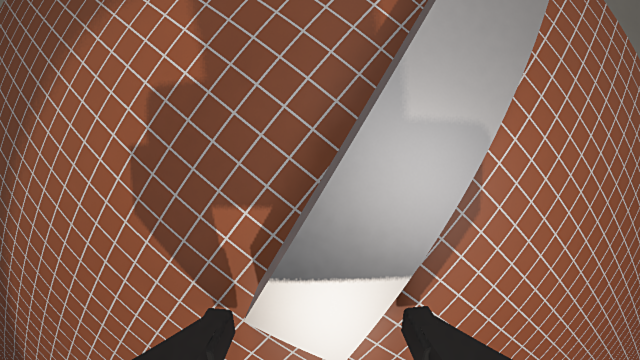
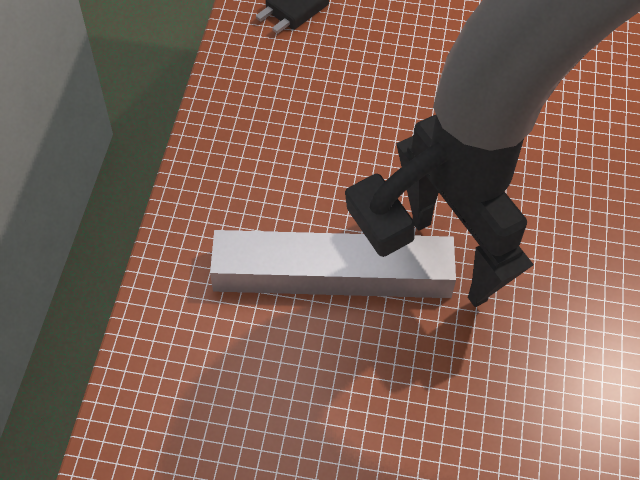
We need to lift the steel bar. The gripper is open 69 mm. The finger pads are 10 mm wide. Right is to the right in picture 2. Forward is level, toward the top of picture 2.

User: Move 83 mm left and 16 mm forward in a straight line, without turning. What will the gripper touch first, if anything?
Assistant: The steel bar
